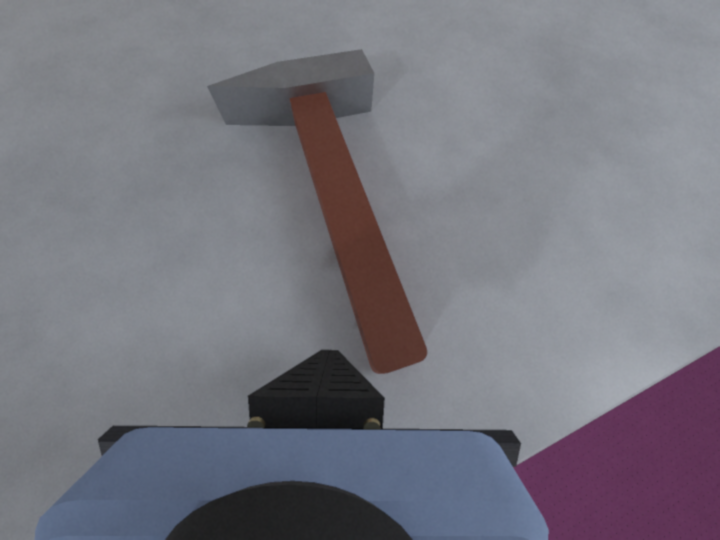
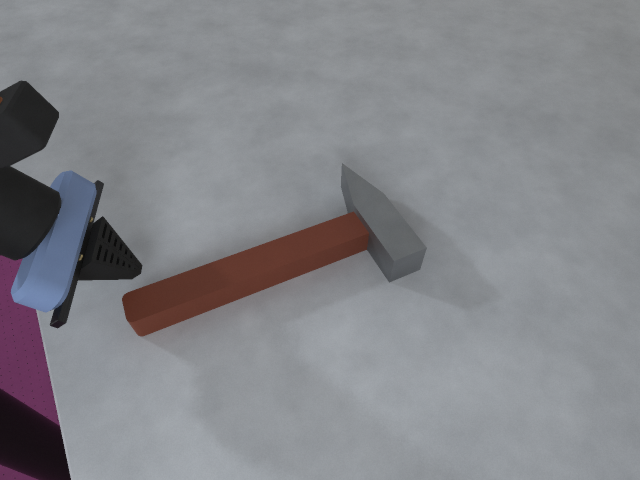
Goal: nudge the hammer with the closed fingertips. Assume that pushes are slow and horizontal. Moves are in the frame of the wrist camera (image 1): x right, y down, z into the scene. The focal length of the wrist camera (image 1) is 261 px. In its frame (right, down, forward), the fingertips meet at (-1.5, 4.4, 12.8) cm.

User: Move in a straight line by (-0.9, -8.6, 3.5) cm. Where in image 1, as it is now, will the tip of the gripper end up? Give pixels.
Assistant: (322, 202)

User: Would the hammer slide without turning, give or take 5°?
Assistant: Yes.

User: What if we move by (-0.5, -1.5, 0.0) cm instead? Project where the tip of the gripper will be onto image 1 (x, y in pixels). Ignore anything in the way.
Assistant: (319, 329)
